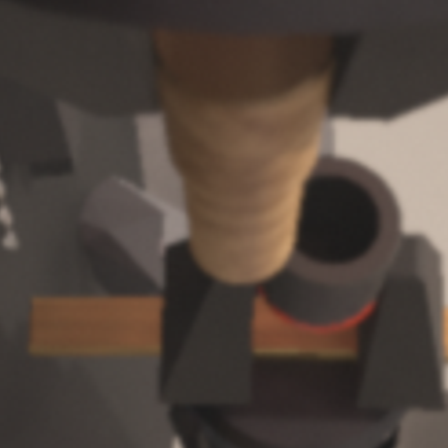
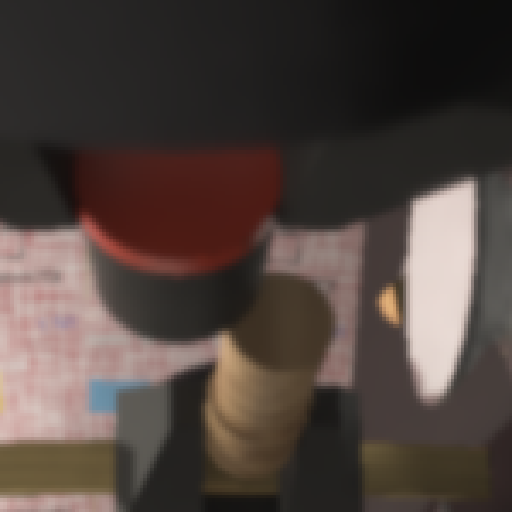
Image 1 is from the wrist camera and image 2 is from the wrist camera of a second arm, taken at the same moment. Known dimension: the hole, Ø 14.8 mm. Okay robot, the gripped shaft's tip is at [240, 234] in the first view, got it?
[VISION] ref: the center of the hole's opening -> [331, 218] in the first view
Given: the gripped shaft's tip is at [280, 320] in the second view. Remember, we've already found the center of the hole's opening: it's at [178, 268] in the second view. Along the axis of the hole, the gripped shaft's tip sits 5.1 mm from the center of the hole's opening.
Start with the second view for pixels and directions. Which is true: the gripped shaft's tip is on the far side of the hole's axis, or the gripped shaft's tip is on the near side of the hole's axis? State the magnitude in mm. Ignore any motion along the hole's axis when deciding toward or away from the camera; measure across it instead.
near side, 3.2 mm
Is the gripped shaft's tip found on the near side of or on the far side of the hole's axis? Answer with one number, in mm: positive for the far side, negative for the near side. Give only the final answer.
-3.2
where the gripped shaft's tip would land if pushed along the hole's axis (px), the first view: [240, 247]
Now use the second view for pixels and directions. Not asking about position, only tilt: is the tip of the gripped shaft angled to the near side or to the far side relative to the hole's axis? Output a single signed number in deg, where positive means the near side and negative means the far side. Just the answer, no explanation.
-1
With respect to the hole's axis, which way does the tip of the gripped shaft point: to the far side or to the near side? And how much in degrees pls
far side, 1 degree
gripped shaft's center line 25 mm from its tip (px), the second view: [264, 382]
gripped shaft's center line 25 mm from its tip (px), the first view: [241, 160]
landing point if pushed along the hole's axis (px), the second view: [285, 305]
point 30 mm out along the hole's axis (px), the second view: [178, 350]
